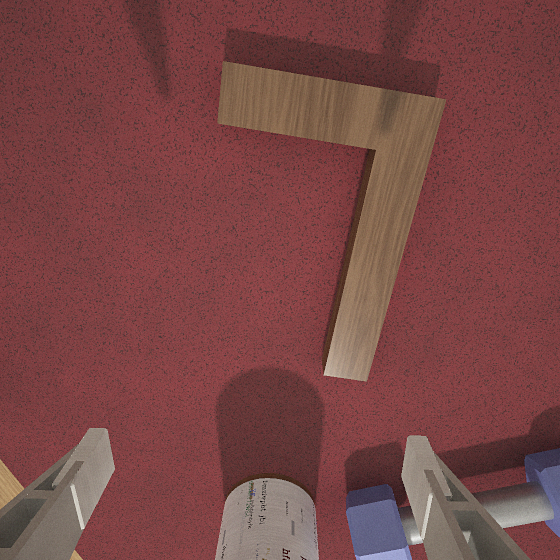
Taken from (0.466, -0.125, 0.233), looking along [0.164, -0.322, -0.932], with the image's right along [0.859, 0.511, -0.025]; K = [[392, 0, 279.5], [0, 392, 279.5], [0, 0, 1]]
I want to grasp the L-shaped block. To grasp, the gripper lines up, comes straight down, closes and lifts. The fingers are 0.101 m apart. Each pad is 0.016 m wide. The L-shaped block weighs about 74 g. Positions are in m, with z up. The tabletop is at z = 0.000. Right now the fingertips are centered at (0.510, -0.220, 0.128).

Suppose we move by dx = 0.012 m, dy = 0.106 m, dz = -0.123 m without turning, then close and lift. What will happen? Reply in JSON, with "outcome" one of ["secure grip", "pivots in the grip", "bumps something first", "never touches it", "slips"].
{"outcome": "secure grip"}
